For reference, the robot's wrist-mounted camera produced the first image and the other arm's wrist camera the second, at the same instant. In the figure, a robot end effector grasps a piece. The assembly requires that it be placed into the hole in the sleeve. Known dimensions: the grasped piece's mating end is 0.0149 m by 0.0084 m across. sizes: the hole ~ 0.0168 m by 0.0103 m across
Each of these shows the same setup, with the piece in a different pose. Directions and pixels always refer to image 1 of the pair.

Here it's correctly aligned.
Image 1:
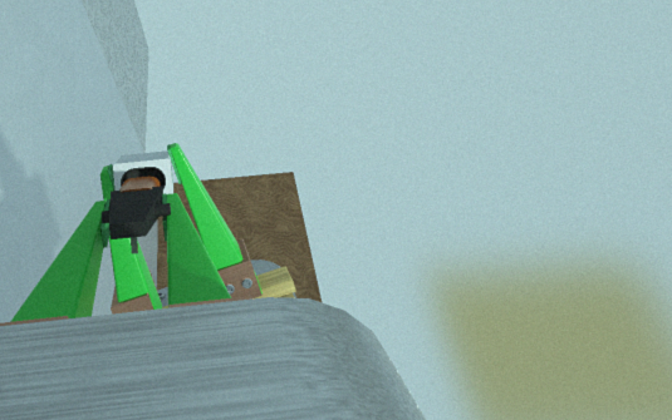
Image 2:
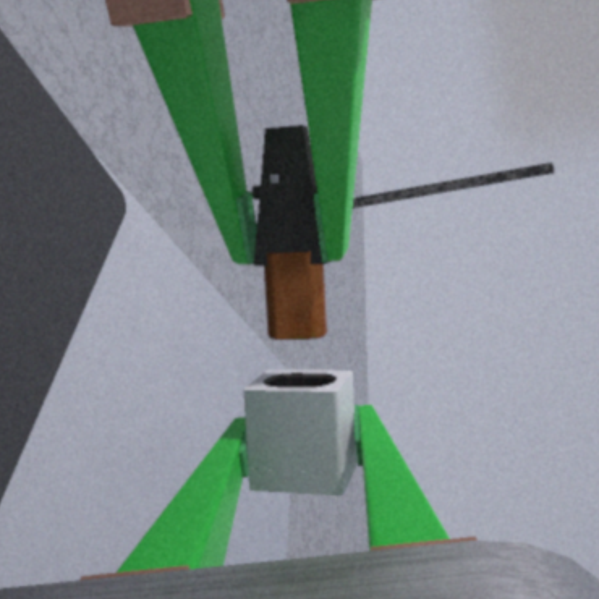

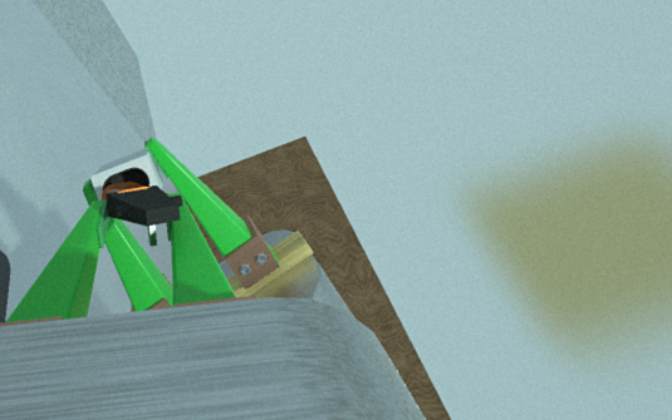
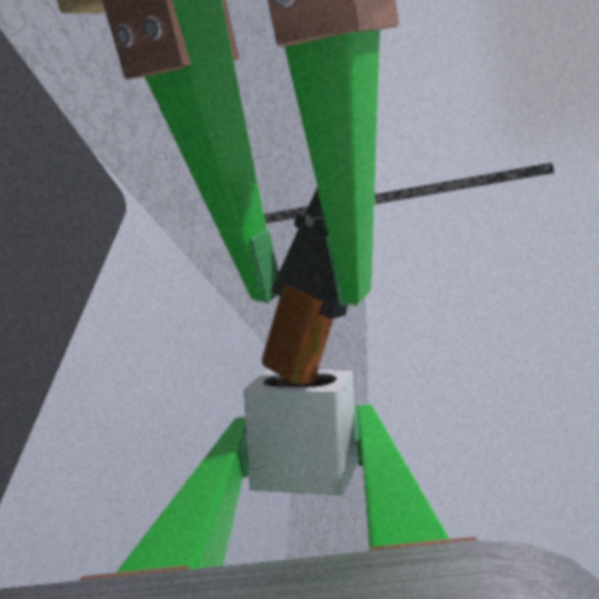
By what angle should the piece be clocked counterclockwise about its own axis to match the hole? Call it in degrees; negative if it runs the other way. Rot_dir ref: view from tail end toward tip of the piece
15
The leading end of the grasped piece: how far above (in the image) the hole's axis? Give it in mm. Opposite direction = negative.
-2
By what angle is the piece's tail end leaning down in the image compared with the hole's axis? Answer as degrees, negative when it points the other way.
-6
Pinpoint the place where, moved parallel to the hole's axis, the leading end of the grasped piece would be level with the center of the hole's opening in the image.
[121, 192]

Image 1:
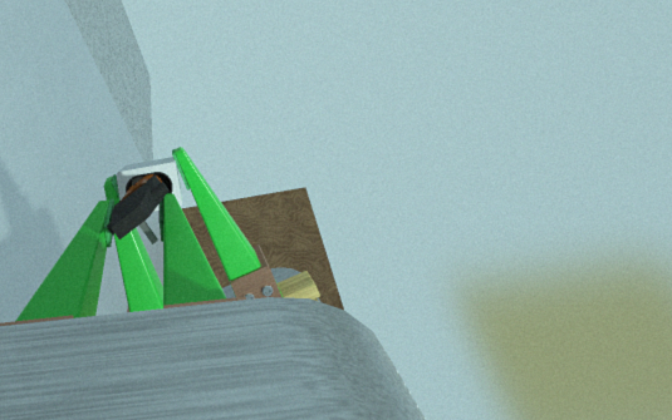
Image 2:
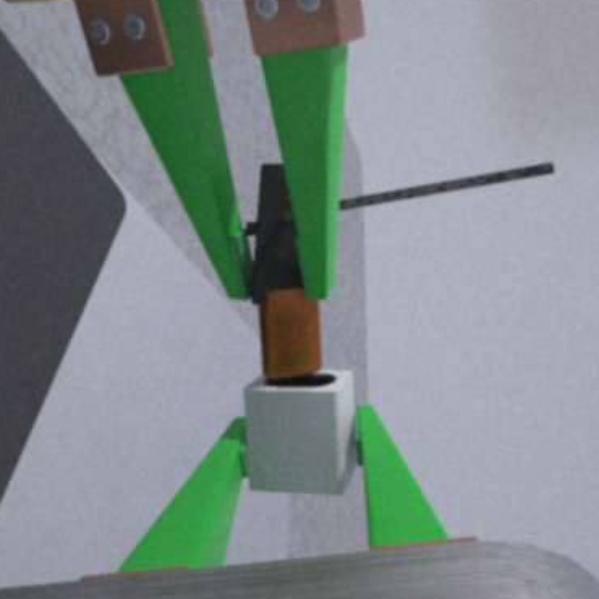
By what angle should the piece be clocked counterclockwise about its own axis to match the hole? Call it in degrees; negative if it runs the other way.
-27
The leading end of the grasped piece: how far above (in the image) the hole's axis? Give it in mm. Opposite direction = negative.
0
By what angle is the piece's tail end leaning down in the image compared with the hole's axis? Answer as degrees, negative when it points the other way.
0
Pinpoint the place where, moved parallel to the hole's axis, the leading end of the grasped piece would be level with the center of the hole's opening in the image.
[144, 189]

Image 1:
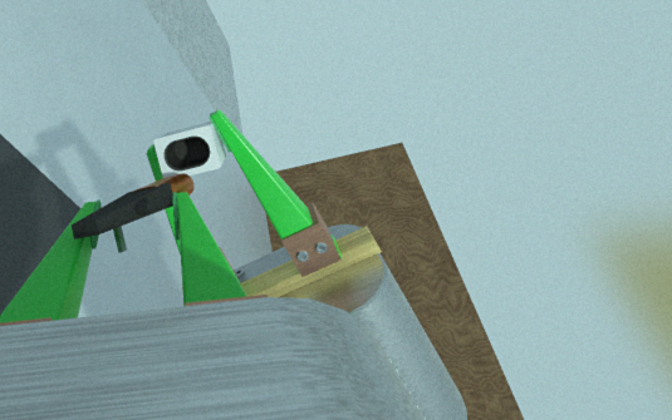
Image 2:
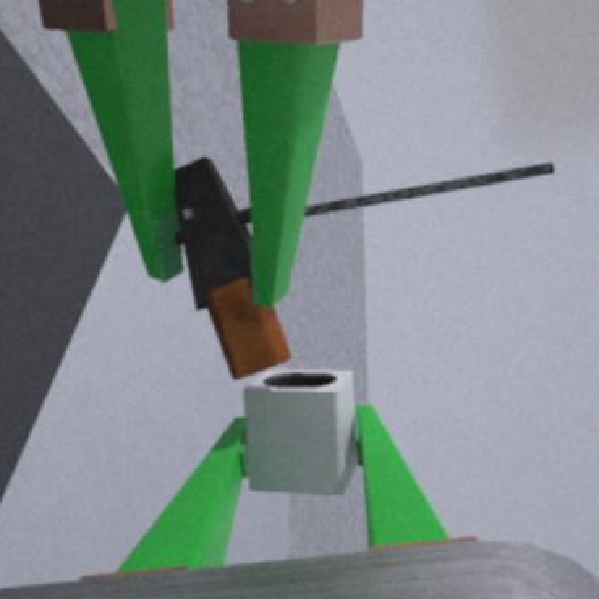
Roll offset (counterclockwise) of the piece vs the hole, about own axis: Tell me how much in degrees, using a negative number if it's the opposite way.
2
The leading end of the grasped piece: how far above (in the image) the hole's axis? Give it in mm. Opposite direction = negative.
-11
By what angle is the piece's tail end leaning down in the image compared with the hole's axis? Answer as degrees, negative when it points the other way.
2
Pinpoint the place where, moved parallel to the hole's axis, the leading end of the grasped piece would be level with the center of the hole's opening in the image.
[180, 182]

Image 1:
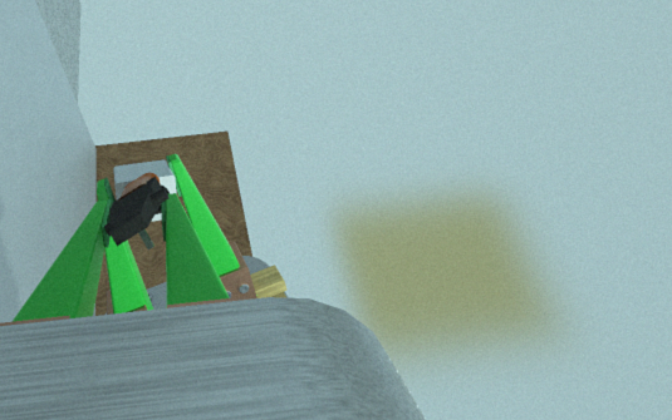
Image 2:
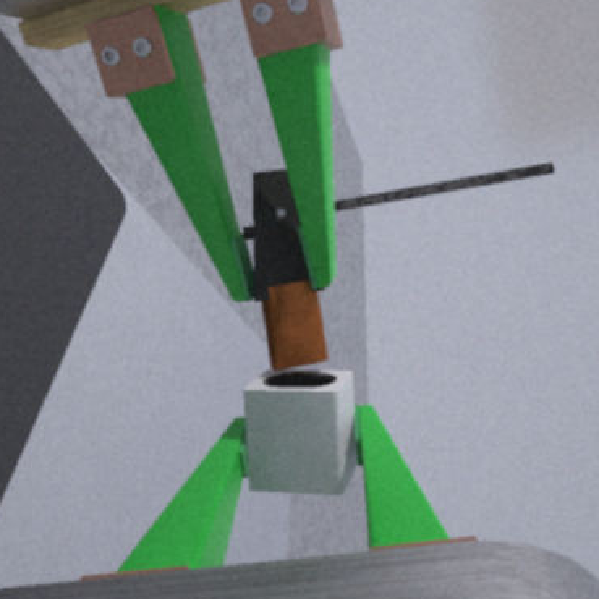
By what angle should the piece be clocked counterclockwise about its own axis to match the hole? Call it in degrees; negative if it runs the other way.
-26
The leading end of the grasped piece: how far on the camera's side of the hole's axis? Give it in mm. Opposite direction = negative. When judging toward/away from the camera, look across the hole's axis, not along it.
6
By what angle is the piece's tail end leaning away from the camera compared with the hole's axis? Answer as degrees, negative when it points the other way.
-8
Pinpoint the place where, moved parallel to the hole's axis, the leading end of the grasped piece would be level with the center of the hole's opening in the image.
[141, 186]

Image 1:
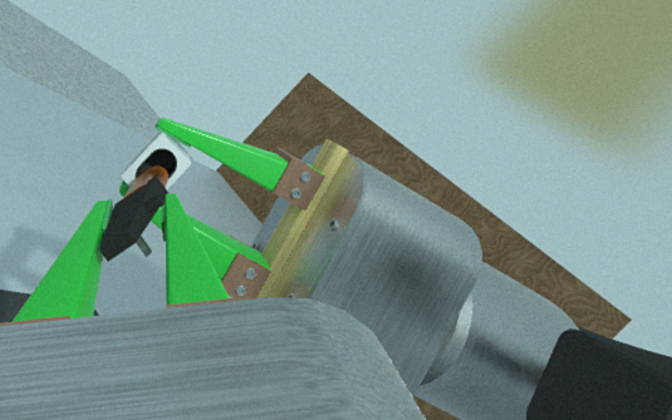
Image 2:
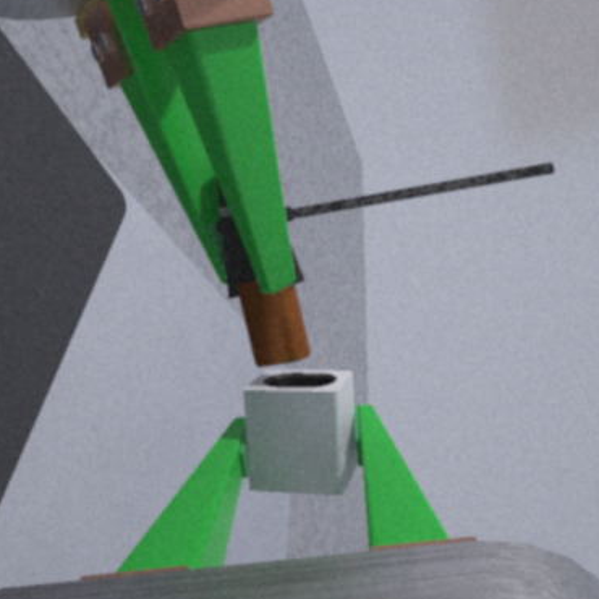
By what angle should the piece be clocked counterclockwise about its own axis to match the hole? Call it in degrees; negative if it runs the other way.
10
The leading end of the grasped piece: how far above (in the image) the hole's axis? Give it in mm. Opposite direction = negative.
-3
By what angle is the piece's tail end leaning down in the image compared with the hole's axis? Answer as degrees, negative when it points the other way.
8
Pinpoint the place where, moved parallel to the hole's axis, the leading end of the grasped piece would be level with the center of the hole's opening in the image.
[151, 178]
